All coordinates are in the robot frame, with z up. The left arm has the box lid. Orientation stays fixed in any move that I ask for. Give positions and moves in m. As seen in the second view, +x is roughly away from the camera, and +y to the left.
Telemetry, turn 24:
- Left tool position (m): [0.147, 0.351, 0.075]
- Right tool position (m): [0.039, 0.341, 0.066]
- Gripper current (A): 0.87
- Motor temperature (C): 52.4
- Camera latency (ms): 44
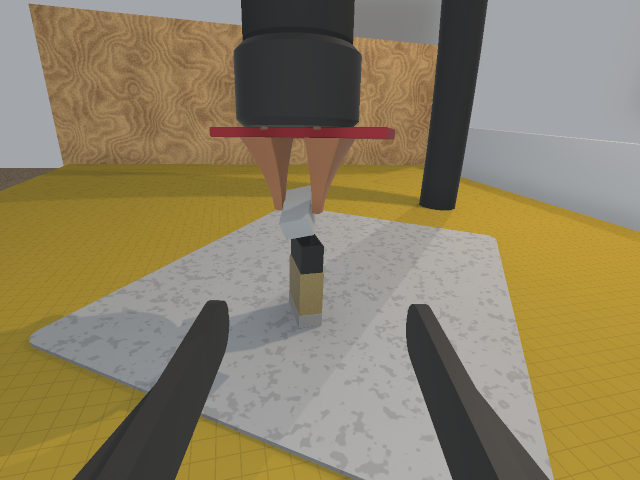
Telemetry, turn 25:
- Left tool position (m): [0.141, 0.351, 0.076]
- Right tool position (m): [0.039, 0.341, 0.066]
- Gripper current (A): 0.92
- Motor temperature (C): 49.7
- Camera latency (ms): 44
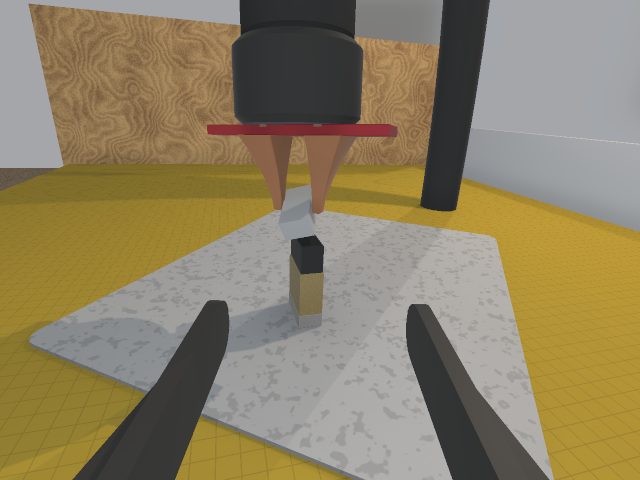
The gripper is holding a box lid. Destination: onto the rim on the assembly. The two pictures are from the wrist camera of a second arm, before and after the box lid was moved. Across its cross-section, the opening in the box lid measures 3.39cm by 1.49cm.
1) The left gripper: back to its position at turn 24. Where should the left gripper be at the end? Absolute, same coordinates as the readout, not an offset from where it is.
[0.147, 0.351, 0.075]

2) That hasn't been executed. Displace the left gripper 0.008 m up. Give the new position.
[0.141, 0.351, 0.084]

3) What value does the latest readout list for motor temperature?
49.7 C
